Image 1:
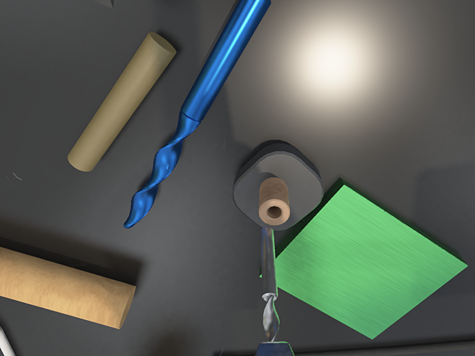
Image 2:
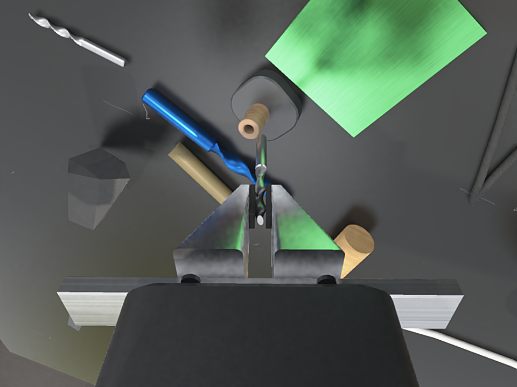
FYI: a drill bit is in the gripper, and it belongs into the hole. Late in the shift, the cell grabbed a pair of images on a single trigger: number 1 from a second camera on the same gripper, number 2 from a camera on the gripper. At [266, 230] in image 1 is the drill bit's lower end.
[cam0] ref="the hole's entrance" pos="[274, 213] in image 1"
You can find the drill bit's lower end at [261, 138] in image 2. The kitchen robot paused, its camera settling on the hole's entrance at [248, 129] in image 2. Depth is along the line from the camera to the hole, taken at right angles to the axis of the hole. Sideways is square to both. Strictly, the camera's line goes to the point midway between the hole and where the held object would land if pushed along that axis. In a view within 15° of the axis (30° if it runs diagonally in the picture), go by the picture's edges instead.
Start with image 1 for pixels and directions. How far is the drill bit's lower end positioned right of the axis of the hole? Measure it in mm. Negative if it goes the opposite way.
-3

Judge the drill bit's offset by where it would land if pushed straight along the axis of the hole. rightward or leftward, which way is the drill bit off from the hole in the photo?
leftward

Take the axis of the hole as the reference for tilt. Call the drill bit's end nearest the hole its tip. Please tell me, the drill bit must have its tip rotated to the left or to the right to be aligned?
To the right.

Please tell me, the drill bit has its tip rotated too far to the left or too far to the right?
Too far to the left.

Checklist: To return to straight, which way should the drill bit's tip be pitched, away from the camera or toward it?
The tip should be pitched 16.6° away from the camera.

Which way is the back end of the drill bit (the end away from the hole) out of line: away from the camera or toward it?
Away from the camera

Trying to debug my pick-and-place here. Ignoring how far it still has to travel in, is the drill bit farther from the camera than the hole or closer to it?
Farther
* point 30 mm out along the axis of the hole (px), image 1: [276, 275]
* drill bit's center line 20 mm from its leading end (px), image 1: [269, 283]
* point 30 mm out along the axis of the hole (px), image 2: [224, 167]
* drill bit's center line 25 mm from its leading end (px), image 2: [261, 169]
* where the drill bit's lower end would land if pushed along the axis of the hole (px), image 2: [262, 137]
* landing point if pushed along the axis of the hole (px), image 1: [266, 229]
